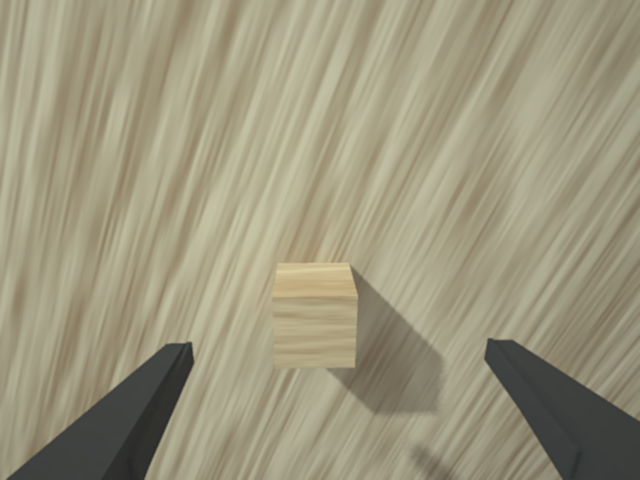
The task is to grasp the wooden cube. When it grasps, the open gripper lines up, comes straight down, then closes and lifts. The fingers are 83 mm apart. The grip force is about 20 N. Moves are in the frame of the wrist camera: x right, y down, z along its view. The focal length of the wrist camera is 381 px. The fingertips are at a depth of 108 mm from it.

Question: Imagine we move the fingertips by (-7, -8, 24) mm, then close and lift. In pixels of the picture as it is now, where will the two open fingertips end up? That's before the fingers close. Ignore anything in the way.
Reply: (197, 309) and (436, 307)

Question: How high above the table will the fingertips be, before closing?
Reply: 32 mm

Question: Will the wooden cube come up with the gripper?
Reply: No

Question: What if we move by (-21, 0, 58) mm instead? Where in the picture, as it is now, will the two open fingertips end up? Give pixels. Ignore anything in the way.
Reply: (189, 312) and (380, 311)
